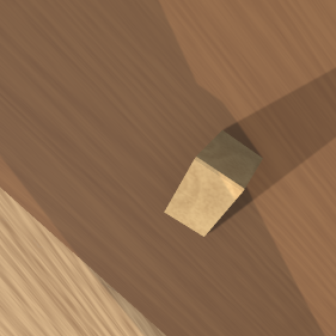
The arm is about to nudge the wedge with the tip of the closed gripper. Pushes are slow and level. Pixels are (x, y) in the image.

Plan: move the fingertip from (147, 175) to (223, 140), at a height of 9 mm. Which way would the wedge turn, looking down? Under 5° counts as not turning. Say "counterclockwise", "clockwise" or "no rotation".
clockwise
